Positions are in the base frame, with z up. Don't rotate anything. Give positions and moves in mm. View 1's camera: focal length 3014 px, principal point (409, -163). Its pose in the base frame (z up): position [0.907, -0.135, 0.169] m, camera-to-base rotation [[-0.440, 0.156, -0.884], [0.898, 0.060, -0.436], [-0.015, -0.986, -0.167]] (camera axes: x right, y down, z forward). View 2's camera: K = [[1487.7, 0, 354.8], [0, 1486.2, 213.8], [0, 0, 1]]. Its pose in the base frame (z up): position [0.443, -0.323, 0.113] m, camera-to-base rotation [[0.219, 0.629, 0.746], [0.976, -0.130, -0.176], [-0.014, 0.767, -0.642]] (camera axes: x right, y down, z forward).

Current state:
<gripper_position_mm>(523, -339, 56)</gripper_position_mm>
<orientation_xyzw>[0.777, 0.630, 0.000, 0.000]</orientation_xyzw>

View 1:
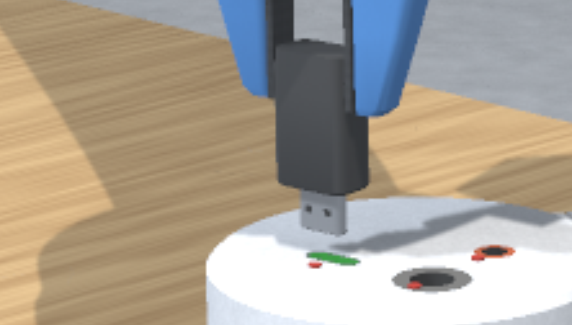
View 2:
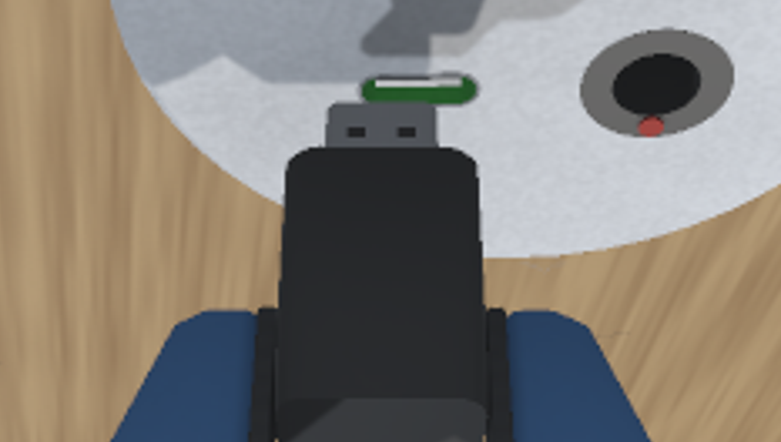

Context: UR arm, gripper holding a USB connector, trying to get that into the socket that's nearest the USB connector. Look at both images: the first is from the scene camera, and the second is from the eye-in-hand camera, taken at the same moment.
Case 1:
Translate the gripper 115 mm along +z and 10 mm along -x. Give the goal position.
(513, -339, 171)
